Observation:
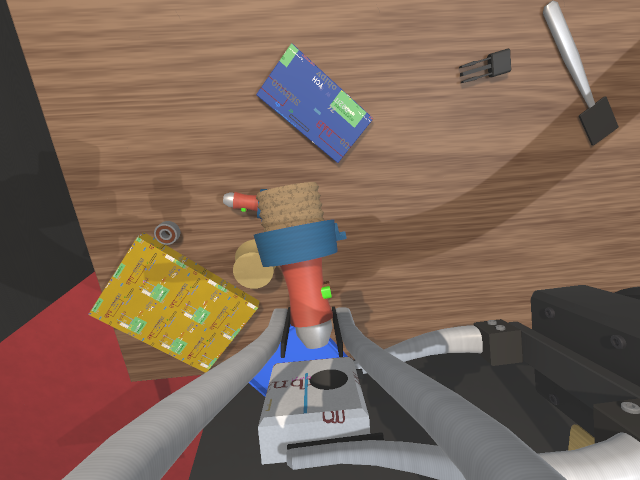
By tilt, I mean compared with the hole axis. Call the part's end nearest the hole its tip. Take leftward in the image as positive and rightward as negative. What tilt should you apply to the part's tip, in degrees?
6°

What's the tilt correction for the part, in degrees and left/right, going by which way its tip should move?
6° left

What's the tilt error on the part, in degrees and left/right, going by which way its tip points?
6° right

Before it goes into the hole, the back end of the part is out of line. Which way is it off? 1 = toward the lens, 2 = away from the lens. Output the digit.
2

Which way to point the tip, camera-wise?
Away from the camera.

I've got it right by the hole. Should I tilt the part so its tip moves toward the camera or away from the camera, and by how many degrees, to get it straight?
Tip away from the camera, 3°

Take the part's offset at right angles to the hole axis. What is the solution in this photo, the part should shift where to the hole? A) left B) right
B

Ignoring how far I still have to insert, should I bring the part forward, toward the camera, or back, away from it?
I should bring it back.

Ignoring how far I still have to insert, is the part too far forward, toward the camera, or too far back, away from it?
It's too far forward.

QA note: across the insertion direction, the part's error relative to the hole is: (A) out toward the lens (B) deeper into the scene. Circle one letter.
A
